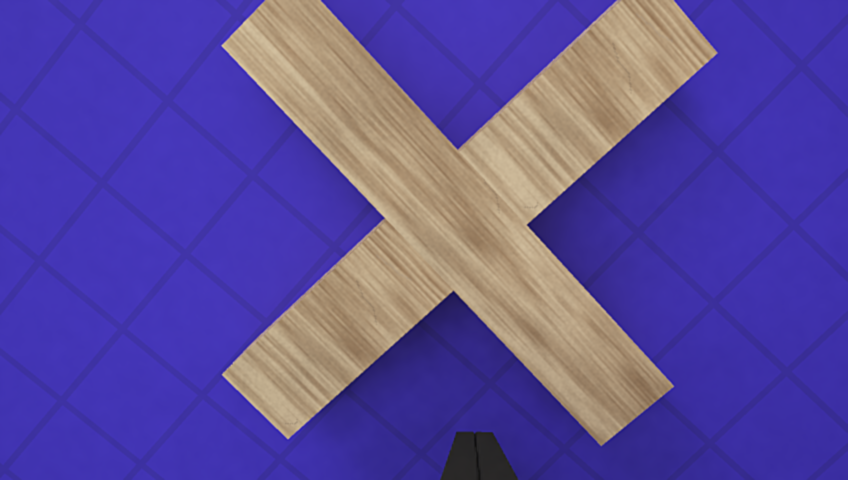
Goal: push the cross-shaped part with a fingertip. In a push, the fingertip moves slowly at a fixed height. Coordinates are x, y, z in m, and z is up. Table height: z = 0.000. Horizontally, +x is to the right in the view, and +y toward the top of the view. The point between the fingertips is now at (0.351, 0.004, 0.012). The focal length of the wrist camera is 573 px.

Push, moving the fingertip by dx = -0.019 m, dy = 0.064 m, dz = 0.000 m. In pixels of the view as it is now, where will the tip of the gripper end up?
(395, 179)

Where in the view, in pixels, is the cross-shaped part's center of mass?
(454, 216)

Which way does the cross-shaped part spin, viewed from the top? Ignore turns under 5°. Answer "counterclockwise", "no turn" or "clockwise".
clockwise

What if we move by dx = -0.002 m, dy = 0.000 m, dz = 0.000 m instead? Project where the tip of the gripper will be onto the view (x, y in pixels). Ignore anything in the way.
(467, 442)

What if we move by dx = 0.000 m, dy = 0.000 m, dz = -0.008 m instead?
(471, 427)
